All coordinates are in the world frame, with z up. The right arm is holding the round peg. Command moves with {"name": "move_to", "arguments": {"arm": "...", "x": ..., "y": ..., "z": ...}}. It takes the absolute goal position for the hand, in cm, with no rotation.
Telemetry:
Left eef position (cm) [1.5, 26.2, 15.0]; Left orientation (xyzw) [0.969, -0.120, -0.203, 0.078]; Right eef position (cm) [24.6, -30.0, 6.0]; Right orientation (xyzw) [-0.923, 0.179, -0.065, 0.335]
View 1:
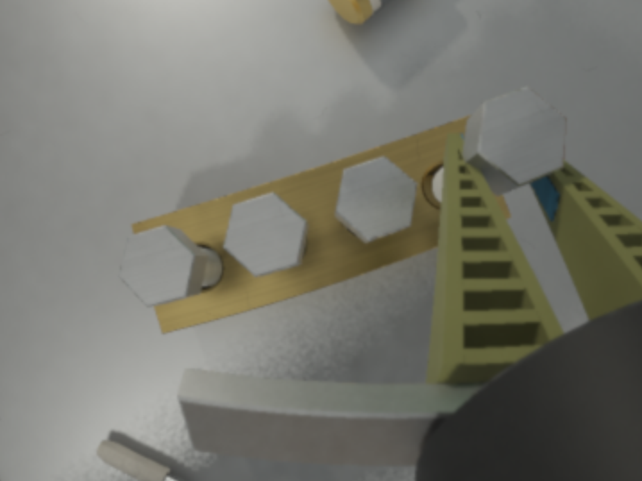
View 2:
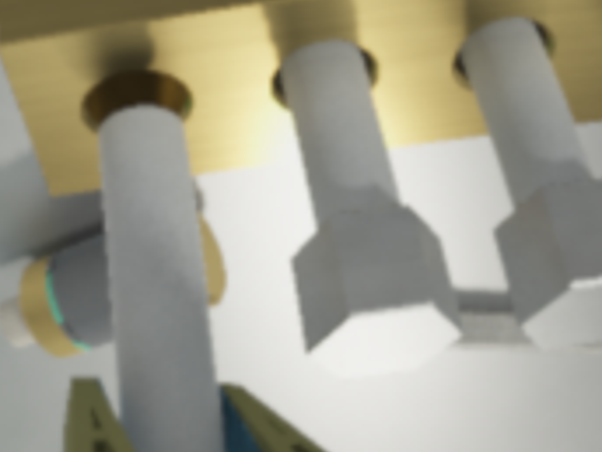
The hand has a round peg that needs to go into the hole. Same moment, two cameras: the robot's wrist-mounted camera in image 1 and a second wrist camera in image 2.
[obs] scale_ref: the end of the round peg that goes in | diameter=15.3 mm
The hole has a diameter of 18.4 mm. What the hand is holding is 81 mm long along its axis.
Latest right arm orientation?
[-0.923, 0.179, -0.065, 0.335]

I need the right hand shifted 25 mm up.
{"name": "move_to", "arguments": {"arm": "right", "x": 24.6, "y": -30.0, "z": 8.5}}
